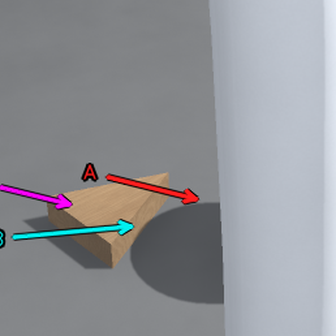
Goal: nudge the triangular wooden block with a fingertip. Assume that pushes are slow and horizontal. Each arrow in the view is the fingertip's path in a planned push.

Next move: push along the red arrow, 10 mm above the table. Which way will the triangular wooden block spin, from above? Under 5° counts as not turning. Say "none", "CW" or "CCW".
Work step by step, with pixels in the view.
The push goes from (108, 177) to (195, 198).
In the view, it goes mostly right.
The center of mass is at (109, 215).
The push's line passes above the center of mass.
Pushing right, above the center of mass, turns it clockwise.
Answer: CW
